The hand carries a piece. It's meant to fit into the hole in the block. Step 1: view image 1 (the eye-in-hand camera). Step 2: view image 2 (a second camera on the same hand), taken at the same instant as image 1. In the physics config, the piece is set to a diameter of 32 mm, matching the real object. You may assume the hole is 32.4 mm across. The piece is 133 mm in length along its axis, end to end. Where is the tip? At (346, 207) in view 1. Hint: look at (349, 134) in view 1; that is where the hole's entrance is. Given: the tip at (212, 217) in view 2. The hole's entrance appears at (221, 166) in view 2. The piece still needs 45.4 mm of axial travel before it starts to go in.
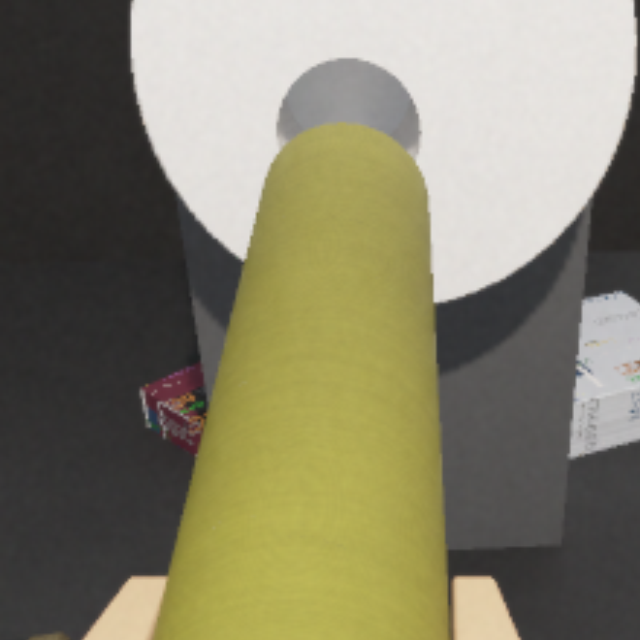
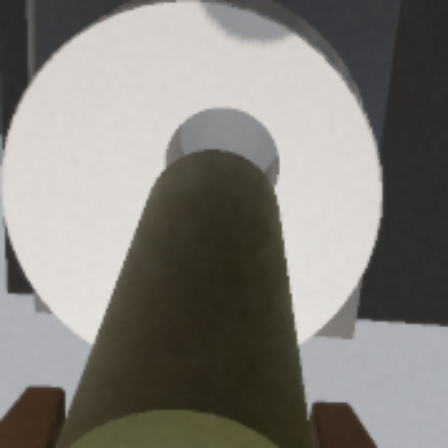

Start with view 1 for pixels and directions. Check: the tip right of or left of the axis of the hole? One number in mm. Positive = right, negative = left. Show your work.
Tip at (346, 207), hole at (349, 134)
Gap along the axis ≈ 45.4 mm
Pushed straight in, it lands at (345, 132)
Its miss has a component of 4.1 px left
Scale that way ≈ 4.47 px/mm
Offset = 4.1 / 4.47 = 0.9 mm
Final answer: -0.9
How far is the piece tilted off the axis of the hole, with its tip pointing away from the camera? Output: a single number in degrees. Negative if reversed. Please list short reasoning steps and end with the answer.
If it were straight, the piece would be seen about 21° from end-on
It's seen about 23° from end-on
Its back end leans 23 - 21 = 2° farther from the camera, so its tip points closer to the camera
Final answer: -2
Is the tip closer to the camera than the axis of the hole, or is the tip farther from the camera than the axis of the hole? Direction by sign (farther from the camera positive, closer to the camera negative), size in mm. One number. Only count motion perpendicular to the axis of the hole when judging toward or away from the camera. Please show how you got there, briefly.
View 1: tip at (346, 207), hole at (349, 134)
View 2: tip at (212, 217), hole at (221, 166)
Let g be the gap along the axis, d the offset away from view 1's camera, and s the offset to the right in view 1
s ≈ -0.9 mm
In view 1 it looks 13.0 mm out along the axis: 0.3 g + 0.95 d + 0.01 s = 13.0
In view 2 it looks 12.0 mm out along the axis: 0.26 g - 0.95 d + 0.16 s = 12.0
Solving: g = 44.9 mm, d = -0.5 mm
Final answer: -0.5
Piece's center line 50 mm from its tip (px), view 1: (333, 338)
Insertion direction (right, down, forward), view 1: [-0.07, -0.62, 0.78]
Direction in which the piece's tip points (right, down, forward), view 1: [-0.03, -0.65, 0.76]
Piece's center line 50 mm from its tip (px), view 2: (204, 287)
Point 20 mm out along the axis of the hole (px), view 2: (216, 185)
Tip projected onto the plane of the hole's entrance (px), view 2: (224, 168)
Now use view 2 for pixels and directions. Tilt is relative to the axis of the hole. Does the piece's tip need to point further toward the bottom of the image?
No
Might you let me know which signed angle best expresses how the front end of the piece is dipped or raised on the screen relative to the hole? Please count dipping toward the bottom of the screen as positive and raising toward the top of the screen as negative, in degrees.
+2°
